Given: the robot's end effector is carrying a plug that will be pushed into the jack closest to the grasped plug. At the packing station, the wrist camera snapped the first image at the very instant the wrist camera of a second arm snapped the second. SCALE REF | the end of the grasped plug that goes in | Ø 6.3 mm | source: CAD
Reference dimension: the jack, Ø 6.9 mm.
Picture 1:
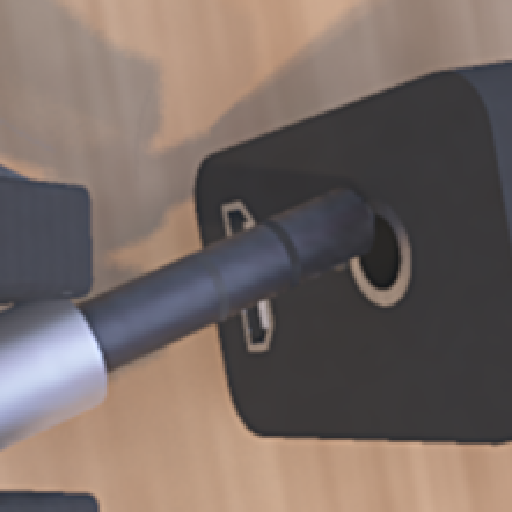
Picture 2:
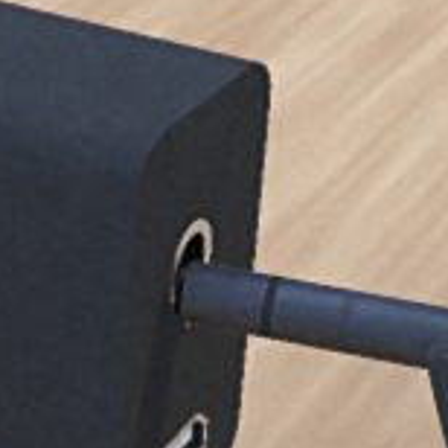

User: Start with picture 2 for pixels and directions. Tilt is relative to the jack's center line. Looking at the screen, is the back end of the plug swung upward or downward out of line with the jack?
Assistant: upward
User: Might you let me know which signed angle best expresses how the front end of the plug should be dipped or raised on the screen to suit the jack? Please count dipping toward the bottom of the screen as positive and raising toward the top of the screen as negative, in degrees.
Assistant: -6°
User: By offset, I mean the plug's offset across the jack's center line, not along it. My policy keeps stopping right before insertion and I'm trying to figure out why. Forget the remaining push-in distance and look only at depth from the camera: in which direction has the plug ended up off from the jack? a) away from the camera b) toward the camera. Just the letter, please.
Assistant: b
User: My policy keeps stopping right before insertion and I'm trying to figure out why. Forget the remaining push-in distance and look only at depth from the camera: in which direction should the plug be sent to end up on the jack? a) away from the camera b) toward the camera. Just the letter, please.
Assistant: a
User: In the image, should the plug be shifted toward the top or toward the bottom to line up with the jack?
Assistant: Toward the top
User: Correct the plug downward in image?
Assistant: No
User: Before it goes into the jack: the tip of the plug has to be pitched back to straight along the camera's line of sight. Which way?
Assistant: Away from the lens
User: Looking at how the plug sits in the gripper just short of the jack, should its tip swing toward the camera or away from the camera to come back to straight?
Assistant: Its tip should swing 10° away from the camera.
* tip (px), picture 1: [359, 217]
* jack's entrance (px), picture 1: [378, 252]
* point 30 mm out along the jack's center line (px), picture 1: [72, 314]
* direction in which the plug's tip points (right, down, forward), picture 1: [0.85, -0.41, 0.33]
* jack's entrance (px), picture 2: [190, 264]
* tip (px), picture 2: [179, 289]
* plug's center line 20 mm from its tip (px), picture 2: [378, 327]
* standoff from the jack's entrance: 0.6 mm
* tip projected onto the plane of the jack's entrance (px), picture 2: [174, 287]
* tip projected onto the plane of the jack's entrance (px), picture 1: [364, 216]
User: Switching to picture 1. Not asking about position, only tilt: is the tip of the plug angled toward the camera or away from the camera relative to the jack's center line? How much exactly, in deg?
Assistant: 0°
